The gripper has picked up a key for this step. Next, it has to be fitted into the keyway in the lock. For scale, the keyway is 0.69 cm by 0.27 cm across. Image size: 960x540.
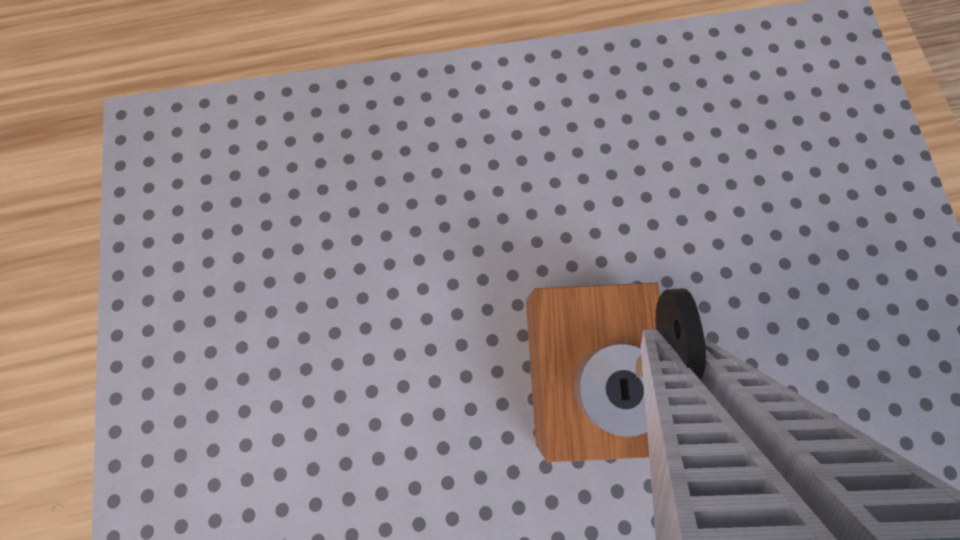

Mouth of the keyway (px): (624, 389)

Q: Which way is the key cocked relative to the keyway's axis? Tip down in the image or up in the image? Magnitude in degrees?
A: Down, 11 degrees

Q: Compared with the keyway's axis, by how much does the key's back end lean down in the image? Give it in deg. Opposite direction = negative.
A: -11
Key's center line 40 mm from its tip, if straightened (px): (707, 377)
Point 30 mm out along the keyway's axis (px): (660, 395)
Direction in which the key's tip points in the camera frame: [0.12, 0.41, 0.90]
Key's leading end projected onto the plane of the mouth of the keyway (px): (622, 372)
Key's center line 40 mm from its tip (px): (678, 336)

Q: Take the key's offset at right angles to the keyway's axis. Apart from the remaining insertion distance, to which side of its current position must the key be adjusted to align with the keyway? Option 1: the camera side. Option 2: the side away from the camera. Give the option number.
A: 2

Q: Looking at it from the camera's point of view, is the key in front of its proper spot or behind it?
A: front

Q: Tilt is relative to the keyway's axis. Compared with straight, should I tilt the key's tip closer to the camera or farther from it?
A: Closer to the camera.

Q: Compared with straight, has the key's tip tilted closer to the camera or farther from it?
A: Farther from the camera.

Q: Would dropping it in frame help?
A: Yes

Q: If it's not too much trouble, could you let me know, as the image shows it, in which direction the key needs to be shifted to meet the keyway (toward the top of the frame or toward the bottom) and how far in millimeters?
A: Toward the bottom of the frame, 5.3 mm
